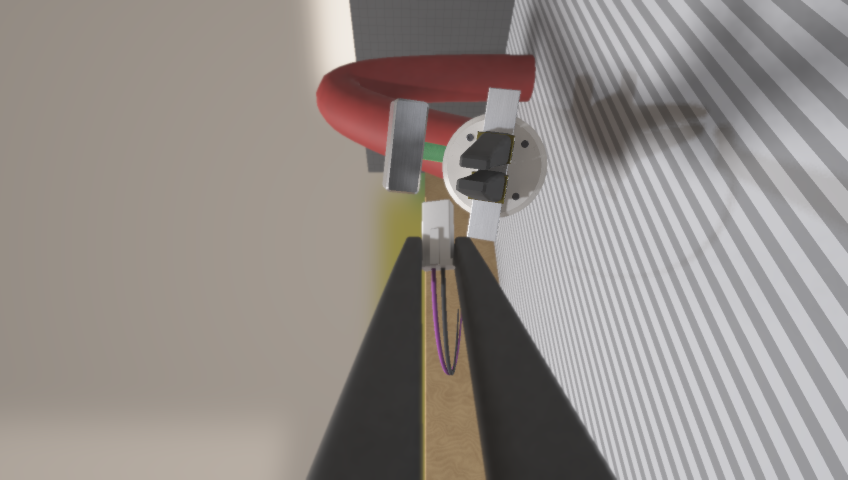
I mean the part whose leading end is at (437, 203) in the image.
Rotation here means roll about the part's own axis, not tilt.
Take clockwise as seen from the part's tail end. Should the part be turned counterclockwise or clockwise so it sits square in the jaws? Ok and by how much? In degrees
clockwise, 18.4 deg
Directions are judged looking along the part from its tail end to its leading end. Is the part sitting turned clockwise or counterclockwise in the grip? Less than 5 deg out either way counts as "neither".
counterclockwise
